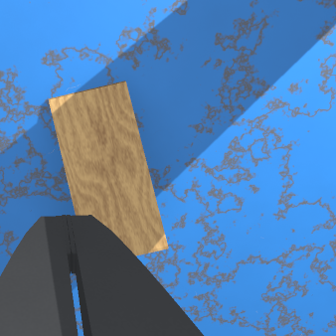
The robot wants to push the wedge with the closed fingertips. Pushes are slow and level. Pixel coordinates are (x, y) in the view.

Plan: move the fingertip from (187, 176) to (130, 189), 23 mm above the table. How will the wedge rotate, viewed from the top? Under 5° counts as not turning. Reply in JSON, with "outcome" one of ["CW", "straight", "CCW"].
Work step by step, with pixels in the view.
In the view, it goes mostly left.
The center of mass is at (109, 186). Projected to the push's height, it's at (112, 194).
The push's line passes through the center of mass.
Pushing left, through the center of mass, slides it with almost no turn.
Answer: {"outcome": "straight"}
